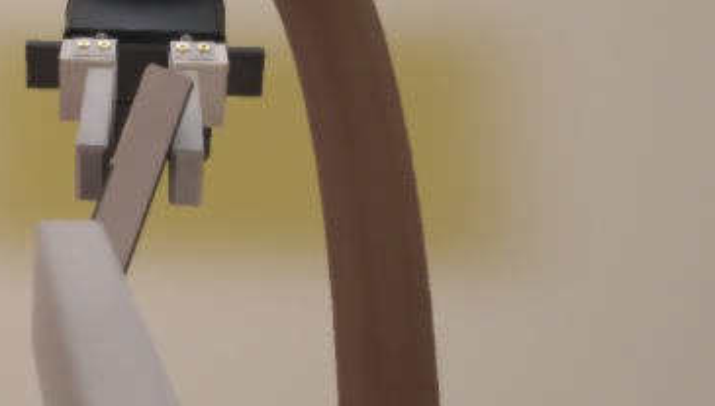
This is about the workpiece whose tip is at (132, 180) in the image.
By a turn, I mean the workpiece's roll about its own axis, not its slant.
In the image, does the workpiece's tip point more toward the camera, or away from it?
toward

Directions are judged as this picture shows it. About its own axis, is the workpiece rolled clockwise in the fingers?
yes
